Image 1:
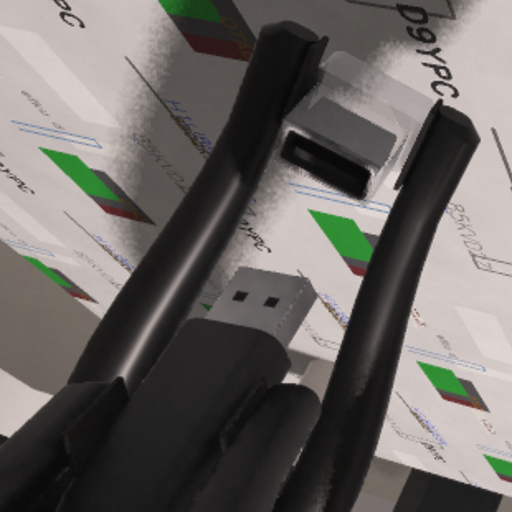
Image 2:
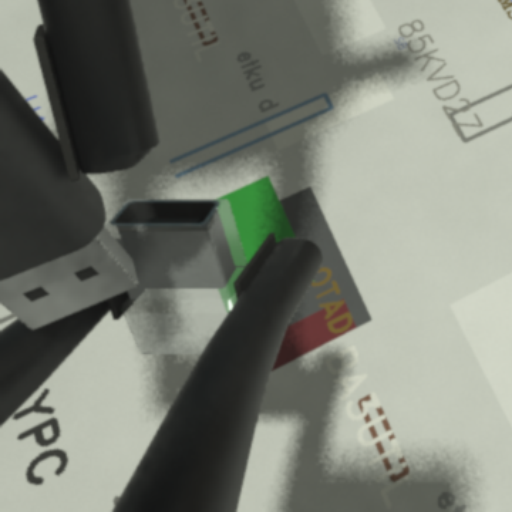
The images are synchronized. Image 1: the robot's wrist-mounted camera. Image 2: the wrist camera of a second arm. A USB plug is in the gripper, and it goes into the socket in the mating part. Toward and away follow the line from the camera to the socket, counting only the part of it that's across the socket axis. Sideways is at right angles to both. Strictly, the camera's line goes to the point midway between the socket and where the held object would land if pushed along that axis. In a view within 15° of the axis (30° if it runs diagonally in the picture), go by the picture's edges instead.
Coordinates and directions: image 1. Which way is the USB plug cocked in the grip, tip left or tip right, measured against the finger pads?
Right
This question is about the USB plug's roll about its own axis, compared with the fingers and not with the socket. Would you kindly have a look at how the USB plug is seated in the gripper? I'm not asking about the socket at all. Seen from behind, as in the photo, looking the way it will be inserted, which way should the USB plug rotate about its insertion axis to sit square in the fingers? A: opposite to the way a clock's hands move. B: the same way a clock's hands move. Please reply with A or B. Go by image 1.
B
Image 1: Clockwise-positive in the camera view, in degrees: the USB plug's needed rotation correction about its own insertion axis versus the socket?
30°
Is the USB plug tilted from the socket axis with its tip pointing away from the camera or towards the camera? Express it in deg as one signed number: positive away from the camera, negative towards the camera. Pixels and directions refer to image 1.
-19
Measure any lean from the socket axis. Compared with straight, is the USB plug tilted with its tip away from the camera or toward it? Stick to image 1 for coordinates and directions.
It's tilted with its tip toward the camera.
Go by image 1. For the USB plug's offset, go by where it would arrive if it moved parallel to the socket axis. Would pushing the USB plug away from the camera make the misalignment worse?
Yes
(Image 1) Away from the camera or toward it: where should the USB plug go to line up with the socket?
Toward it
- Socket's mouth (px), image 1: (325, 164)
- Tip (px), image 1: (279, 280)
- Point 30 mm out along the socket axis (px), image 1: (232, 278)
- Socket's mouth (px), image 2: (166, 212)
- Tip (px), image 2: (84, 294)
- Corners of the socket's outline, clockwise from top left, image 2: (130, 202), (217, 202), (202, 223), (112, 223)
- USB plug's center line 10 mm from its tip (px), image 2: (38, 248)
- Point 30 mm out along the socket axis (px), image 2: (96, 14)
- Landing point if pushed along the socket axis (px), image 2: (92, 313)
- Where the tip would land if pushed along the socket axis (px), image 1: (287, 269)
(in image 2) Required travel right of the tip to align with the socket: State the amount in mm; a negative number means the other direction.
12.0
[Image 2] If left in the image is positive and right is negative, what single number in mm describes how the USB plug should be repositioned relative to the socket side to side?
-12.0 mm
